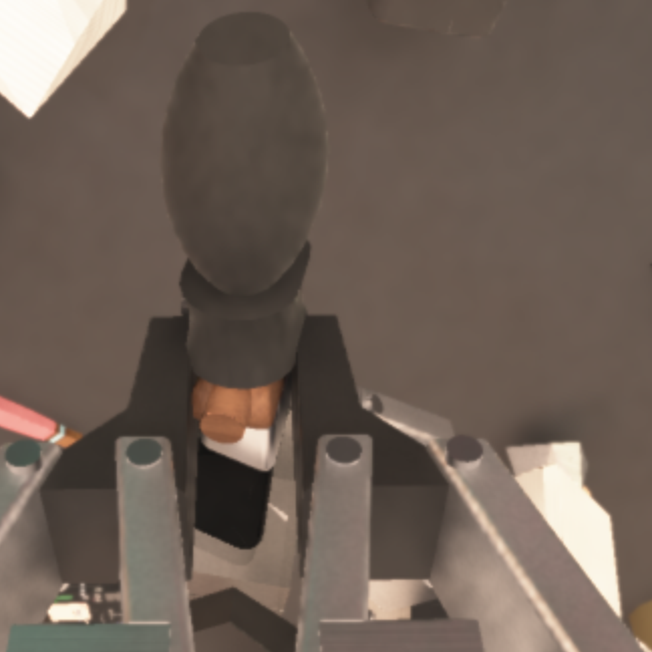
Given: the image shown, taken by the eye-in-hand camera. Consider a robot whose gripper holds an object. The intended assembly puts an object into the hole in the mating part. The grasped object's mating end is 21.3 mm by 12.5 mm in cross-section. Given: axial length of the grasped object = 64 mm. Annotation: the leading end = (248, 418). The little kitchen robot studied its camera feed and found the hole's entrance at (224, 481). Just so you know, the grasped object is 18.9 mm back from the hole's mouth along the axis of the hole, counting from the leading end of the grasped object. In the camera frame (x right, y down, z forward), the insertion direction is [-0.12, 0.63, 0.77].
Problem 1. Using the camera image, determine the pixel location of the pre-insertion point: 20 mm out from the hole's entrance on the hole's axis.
(236, 413)
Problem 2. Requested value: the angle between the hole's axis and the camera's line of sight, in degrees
33
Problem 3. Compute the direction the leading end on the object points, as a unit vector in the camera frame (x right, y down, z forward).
[0.00, 0.72, 0.70]
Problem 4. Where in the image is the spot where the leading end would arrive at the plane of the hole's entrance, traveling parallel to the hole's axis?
(235, 481)
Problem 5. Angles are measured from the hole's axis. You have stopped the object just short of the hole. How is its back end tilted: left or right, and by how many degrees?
Left, 8°
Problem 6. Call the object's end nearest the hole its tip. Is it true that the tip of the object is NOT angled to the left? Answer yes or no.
yes
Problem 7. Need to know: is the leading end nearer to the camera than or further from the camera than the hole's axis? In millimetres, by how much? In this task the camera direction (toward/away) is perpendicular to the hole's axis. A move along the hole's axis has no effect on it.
0.4 mm further
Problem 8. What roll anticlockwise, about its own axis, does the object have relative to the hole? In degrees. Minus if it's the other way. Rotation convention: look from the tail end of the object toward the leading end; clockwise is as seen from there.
-5
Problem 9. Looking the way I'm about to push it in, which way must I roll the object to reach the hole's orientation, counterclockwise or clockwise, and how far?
Counterclockwise, 5°.
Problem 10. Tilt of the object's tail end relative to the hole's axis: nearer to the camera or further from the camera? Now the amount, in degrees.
6° further
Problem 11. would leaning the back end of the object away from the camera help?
no
